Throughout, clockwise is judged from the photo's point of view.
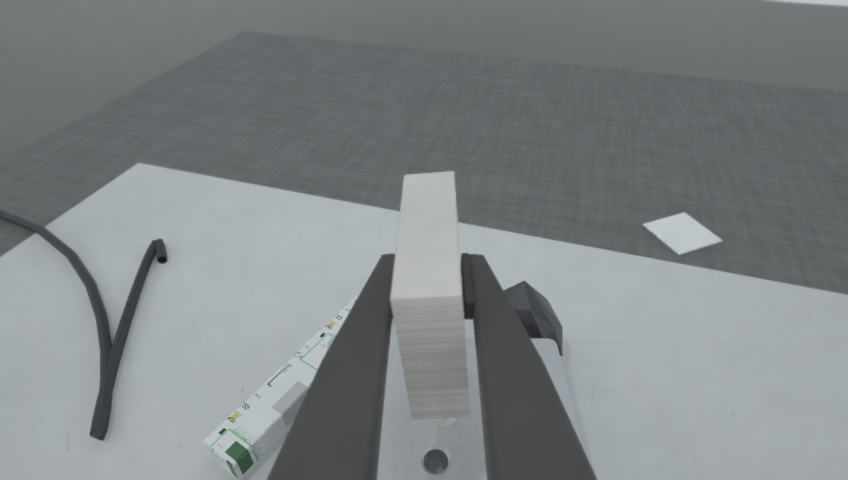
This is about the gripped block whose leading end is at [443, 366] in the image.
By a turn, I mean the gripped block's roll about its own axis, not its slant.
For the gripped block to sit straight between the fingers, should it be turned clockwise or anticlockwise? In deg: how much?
0 degrees

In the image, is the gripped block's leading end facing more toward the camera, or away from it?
away
